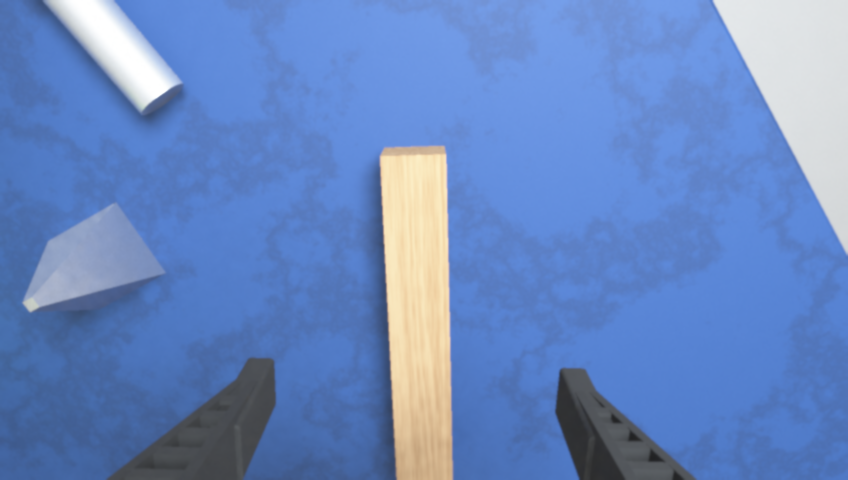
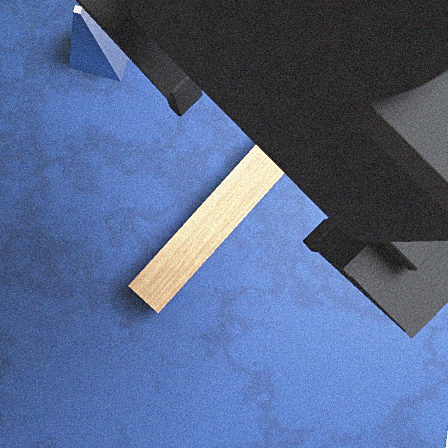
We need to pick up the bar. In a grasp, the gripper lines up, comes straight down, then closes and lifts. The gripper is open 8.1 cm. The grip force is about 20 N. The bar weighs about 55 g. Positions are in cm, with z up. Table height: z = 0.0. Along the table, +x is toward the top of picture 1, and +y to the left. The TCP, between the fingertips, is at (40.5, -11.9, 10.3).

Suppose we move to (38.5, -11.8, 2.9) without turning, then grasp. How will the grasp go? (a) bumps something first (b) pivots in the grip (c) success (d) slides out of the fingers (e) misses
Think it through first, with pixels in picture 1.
Open fingertips: (318, 333) and (513, 339)
Their height above the table: 2.9 cm
Way in: clear.
Between the pads: nothing. They close 0.5 cm short of it.
Answer: e
